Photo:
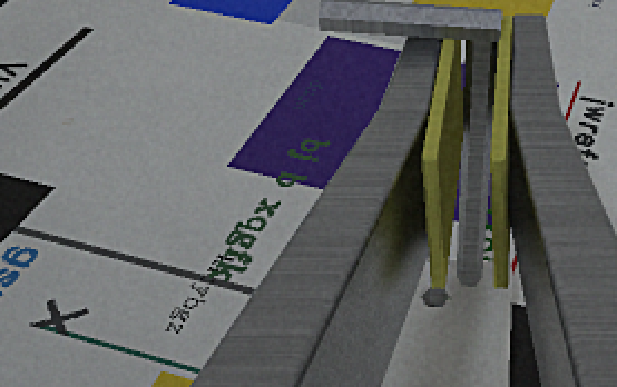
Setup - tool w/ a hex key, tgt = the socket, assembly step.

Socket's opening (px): [435, 295]
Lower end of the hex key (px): [469, 277]
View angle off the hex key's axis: 32°
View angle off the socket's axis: 37°
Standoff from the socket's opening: 2.0 mm
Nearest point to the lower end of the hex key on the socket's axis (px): [435, 289]
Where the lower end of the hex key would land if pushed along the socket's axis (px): [469, 283]
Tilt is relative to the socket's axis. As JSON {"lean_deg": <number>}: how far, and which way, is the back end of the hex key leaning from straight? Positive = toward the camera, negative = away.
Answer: {"lean_deg": 6}
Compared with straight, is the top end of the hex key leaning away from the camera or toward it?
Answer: Toward
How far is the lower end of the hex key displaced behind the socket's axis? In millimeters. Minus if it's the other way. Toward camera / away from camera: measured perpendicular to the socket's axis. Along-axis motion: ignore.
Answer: +3.0
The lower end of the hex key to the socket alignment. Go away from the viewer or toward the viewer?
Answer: Toward
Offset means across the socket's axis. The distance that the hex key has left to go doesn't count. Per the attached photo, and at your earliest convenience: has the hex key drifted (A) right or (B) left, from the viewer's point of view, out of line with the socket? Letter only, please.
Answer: A
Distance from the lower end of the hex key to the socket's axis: 8.1 mm
